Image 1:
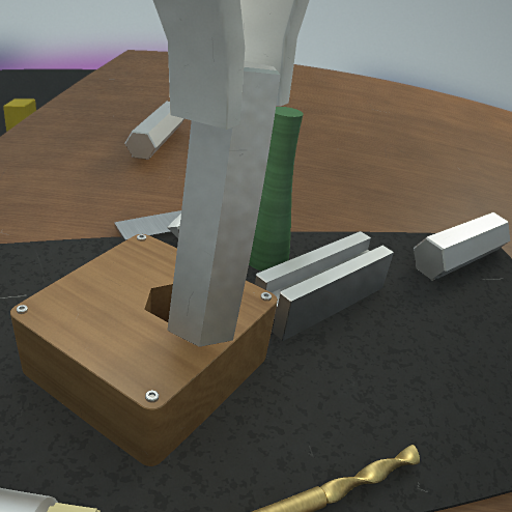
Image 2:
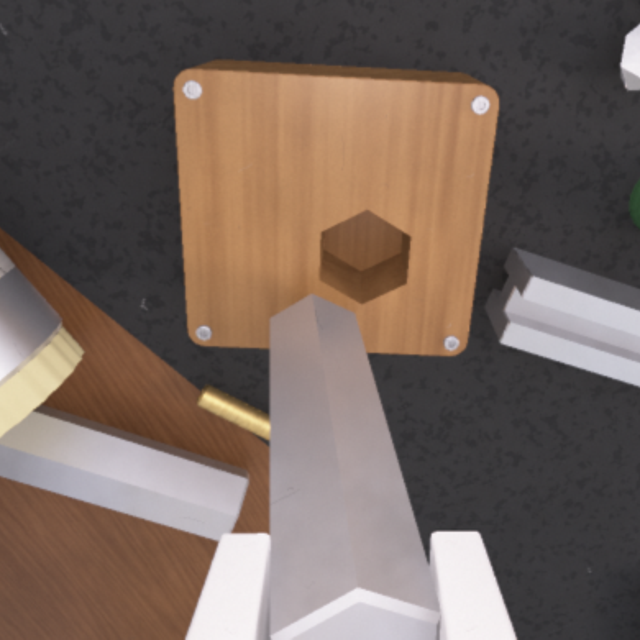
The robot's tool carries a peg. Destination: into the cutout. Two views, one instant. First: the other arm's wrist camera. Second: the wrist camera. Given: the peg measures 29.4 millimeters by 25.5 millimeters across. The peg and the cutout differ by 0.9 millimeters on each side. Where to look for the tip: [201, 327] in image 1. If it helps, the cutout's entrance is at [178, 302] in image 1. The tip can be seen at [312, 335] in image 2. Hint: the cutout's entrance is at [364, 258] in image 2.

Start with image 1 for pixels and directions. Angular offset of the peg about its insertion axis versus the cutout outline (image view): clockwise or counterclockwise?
counterclockwise
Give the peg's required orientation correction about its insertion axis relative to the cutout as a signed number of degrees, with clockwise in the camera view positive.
3°
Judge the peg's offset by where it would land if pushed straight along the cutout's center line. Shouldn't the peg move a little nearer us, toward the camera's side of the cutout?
No
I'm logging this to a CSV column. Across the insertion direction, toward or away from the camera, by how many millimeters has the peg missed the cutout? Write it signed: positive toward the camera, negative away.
25
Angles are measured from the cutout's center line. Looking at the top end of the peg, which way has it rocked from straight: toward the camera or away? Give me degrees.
Away from the camera, 7°
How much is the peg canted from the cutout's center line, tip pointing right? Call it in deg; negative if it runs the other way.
-4
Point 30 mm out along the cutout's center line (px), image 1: [180, 244]
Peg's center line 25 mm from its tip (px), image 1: [210, 271]
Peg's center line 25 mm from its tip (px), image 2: [319, 381]
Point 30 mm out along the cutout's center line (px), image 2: [366, 302]
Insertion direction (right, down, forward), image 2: [-0.01, -0.36, 0.93]
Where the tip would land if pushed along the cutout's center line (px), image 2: [314, 322]
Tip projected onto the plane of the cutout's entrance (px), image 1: [199, 342]
